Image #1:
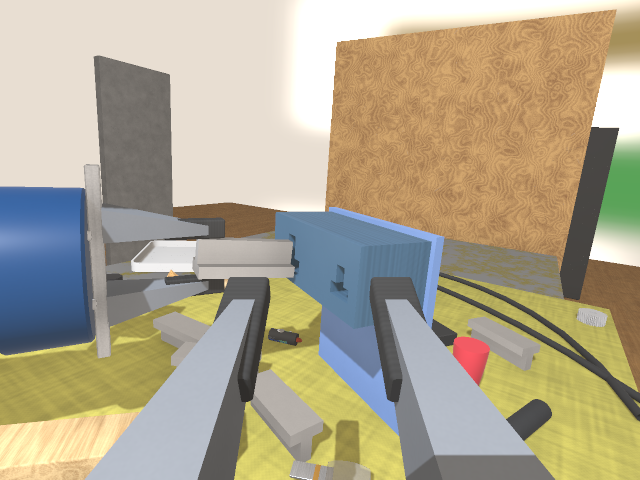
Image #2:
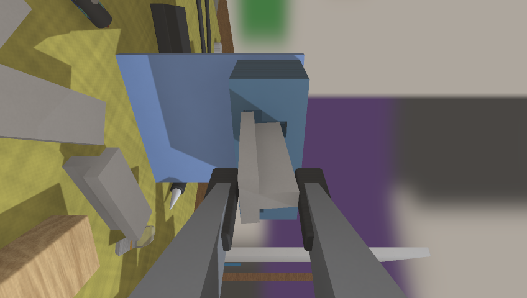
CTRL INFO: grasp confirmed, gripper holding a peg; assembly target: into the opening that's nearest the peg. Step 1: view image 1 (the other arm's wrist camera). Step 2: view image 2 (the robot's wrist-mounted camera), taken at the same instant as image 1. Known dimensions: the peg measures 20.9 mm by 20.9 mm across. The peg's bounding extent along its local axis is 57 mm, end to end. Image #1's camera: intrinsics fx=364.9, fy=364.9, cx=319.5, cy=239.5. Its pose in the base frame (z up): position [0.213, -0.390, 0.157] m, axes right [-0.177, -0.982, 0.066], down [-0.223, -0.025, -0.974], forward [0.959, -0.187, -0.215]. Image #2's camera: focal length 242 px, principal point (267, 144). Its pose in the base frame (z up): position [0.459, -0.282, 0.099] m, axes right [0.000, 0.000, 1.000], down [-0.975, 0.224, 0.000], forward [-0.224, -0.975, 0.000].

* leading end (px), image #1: (289, 256)
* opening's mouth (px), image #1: (291, 253)
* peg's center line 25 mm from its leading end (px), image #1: (251, 256)
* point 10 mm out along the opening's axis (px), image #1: (276, 254)
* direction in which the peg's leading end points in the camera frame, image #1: [0.88, 0.03, 0.48]
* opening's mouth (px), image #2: (265, 129)
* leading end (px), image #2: (260, 128)
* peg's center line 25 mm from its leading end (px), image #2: (263, 152)
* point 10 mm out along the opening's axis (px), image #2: (265, 138)
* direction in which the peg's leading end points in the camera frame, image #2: [-0.08, -0.50, 0.86]
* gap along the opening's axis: 1 mm
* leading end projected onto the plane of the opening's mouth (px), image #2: (260, 128)
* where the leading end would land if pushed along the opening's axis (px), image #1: (290, 256)
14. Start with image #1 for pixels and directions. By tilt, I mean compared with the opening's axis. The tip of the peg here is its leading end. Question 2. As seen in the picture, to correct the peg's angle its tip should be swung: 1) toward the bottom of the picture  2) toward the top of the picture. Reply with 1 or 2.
2
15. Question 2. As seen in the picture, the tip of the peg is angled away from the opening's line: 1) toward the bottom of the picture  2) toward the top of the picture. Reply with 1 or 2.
1
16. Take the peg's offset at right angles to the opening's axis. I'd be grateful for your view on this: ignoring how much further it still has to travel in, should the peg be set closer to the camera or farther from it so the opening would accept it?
closer
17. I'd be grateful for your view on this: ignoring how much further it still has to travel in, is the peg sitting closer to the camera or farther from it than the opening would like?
farther
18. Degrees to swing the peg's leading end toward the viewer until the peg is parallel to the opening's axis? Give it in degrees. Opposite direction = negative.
0
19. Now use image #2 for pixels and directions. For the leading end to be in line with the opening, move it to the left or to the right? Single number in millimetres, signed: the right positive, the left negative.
+3
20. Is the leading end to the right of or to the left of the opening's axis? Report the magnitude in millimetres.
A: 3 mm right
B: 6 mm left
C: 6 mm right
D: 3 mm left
D
